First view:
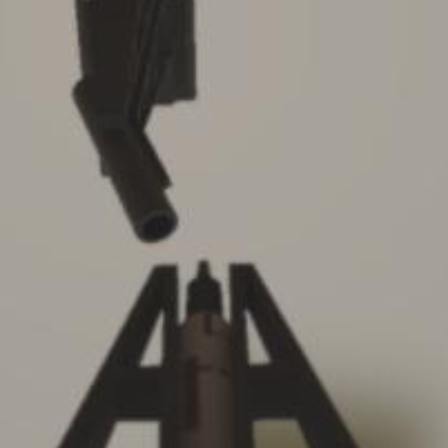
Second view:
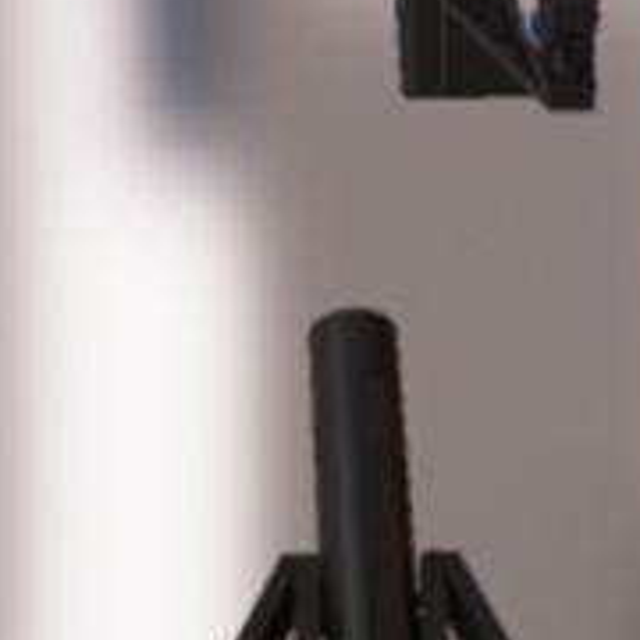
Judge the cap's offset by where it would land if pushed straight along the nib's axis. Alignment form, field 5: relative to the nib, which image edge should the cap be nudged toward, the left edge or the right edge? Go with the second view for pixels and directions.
Right edge
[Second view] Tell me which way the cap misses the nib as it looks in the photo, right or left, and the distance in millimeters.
Left, 29 millimeters
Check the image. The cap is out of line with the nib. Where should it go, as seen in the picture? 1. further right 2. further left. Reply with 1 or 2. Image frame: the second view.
1
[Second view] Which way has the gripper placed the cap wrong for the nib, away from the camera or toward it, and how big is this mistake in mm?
Away from the camera, 6 mm.
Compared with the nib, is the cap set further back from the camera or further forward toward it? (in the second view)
Further back
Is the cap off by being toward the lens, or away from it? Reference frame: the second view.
Away from the lens, 6 mm.
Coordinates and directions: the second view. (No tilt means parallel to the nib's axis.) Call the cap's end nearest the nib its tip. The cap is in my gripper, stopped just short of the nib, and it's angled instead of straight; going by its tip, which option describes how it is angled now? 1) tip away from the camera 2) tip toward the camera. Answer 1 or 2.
2
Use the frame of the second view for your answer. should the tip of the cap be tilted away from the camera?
yes
